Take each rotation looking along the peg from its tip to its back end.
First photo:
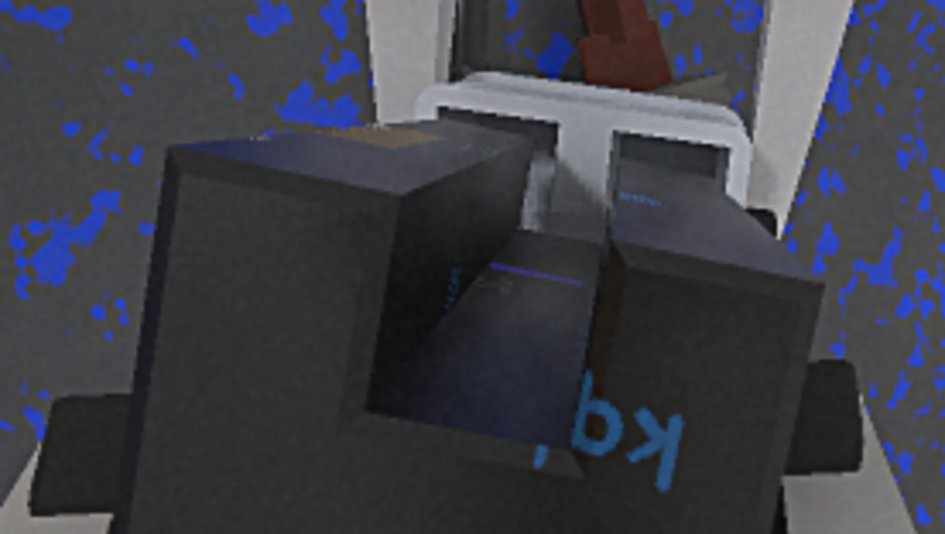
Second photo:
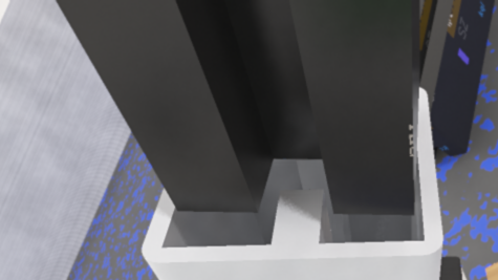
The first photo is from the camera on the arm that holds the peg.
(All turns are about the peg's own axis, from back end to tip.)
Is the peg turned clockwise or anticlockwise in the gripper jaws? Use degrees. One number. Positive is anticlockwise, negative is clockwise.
14
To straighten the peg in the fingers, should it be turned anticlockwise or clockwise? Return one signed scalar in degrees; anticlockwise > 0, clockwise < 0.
-14
